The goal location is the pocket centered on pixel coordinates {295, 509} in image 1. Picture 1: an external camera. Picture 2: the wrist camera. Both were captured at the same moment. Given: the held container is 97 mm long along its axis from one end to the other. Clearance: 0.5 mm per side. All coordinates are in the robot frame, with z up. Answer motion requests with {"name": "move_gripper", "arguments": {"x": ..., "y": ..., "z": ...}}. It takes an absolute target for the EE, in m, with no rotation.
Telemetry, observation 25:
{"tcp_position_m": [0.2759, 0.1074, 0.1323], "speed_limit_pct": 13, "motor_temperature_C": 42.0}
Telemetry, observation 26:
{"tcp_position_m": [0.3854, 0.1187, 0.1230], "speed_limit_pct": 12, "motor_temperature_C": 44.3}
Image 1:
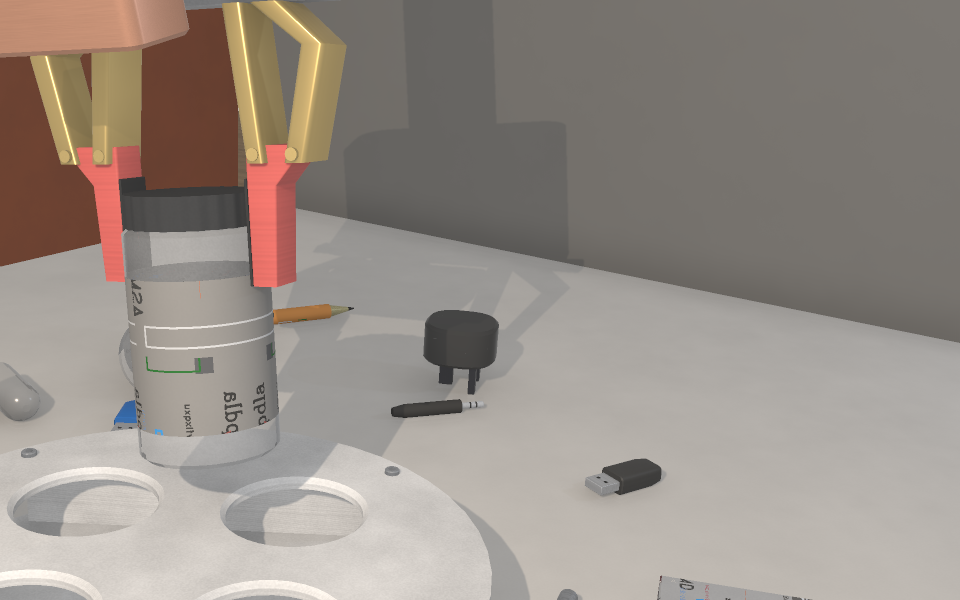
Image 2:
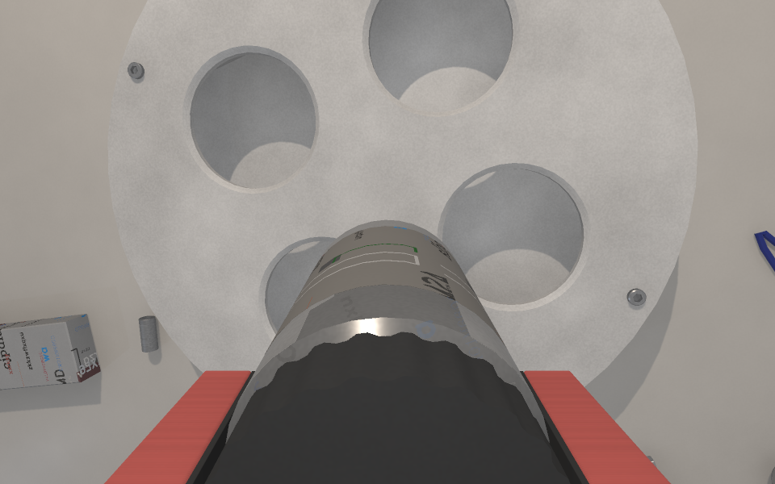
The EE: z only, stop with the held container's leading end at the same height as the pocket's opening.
{"name": "move_gripper", "arguments": {"x": 0.3854, "y": 0.1187, "z": 0.0987}}
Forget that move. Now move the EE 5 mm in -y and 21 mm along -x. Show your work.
Now at [0.3854, 0.1187, 0.1230]
Move by [-0.0210, -0.0050, 0.0000]
x: 0.3854 - 0.0210 = 0.3644
y: 0.1187 - 0.0050 = 0.1137
z: 0.1230 + 0.0000 = 0.1230
So: {"name": "move_gripper", "arguments": {"x": 0.3644, "y": 0.1137, "z": 0.1230}}
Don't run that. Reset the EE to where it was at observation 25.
{"name": "move_gripper", "arguments": {"x": 0.2759, "y": 0.1074, "z": 0.1323}}
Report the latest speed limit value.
12%
